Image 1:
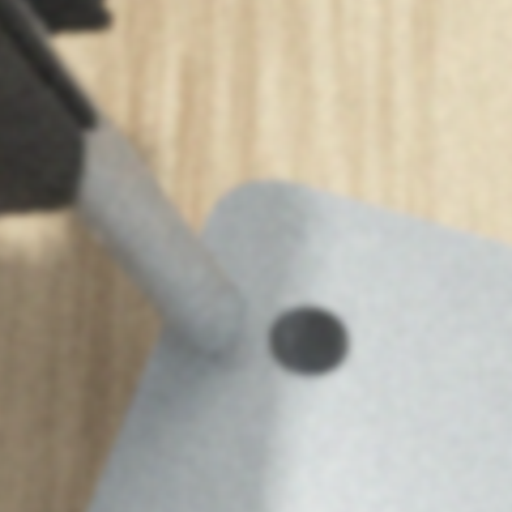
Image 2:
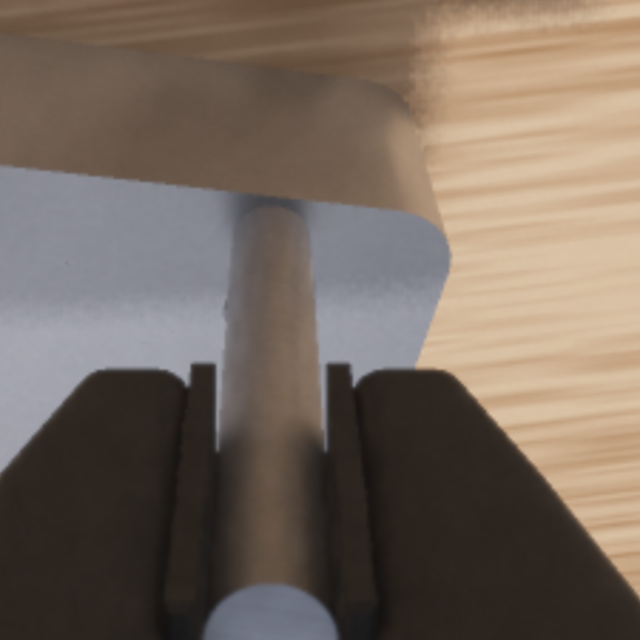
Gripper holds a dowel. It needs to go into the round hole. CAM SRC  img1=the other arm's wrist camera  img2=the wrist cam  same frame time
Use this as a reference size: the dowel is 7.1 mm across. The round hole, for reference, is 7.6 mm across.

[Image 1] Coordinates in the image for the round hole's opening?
[309, 341]
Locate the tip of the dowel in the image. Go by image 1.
[211, 317]
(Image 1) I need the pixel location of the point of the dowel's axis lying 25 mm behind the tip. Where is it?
[108, 187]
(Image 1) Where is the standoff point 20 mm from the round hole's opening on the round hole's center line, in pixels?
[323, 221]
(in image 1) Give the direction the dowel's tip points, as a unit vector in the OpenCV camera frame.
[0.32, 0.53, 0.78]
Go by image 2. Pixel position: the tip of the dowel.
[271, 243]
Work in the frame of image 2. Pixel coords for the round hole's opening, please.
[263, 309]
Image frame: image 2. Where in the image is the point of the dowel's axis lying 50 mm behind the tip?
[270, 510]
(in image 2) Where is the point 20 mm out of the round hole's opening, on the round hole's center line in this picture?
[287, 470]
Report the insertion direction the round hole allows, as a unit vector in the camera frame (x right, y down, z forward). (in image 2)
[-0.10, -0.58, 0.81]
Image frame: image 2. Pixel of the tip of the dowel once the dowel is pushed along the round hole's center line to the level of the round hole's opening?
[269, 233]
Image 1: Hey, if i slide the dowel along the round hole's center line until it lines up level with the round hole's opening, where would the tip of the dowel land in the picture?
[211, 325]
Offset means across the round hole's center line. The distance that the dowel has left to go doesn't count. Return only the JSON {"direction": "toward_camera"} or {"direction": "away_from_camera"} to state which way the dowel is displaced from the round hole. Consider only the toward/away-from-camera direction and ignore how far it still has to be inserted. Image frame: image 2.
{"direction": "toward_camera"}
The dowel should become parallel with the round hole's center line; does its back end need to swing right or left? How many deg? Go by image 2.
right, 3.1°
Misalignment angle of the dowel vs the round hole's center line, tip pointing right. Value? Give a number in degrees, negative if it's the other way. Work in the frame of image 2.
3.1
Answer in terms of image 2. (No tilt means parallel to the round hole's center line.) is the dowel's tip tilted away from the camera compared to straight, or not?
yes
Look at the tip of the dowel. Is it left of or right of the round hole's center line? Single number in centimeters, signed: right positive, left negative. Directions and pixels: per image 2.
0.2
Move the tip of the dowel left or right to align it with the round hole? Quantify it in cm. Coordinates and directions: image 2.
left, 0.2 cm
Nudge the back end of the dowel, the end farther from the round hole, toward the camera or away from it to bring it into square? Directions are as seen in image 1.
Away from it
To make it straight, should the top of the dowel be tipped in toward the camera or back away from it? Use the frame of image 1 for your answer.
It should be tipped 5.3 degrees back away from the camera.
